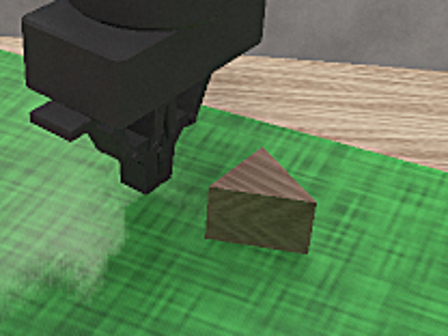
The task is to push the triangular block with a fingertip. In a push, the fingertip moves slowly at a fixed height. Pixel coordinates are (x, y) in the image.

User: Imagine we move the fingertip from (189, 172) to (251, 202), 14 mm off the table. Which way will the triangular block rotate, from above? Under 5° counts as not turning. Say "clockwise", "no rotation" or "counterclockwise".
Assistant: no rotation
